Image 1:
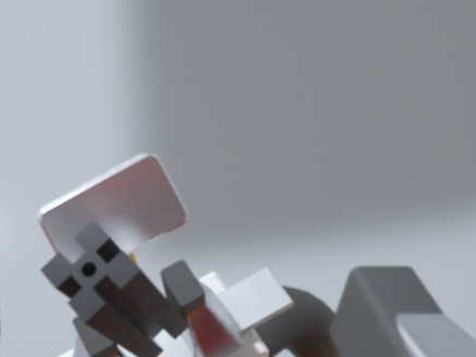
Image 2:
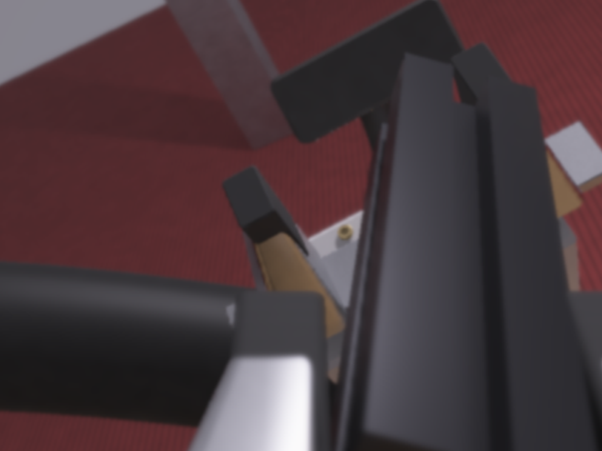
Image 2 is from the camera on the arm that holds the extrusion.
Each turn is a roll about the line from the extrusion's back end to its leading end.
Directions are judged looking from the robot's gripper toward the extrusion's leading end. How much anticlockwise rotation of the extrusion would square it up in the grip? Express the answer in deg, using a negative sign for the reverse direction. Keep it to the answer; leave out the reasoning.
12

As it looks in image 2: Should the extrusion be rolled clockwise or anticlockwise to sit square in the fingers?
anticlockwise

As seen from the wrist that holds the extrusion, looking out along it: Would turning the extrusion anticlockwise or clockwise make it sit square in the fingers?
anticlockwise

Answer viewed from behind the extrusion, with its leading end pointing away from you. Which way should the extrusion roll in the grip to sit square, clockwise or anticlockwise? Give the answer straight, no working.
anticlockwise
